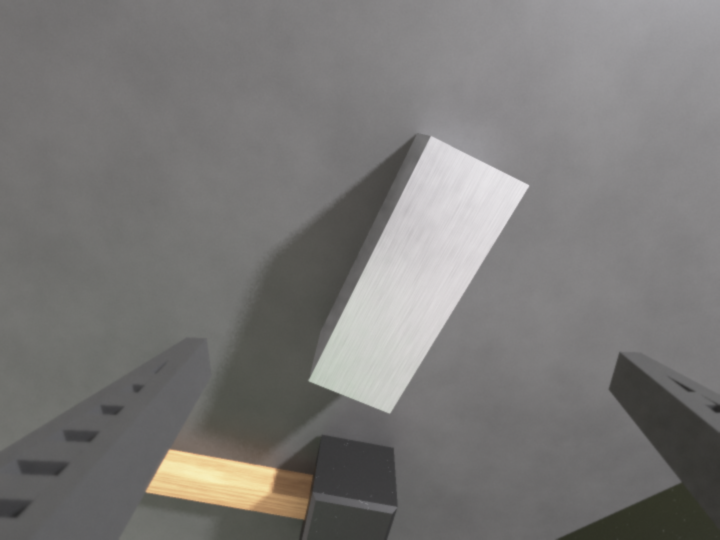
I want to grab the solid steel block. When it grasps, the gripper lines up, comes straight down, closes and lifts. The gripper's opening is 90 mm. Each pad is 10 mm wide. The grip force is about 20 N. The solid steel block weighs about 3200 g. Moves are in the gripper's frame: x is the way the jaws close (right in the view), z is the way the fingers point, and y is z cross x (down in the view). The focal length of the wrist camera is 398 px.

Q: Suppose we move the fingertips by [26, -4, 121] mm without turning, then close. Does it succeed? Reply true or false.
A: false

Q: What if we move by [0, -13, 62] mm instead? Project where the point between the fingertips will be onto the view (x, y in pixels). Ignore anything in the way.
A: [396, 234]

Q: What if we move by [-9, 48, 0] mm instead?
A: [363, 517]

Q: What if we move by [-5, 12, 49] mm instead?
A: [381, 313]

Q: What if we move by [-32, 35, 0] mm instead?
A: [273, 475]

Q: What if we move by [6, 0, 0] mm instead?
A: [435, 364]

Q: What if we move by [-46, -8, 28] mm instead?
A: [239, 276]

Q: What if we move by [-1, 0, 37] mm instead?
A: [395, 295]

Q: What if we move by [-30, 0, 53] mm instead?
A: [309, 274]
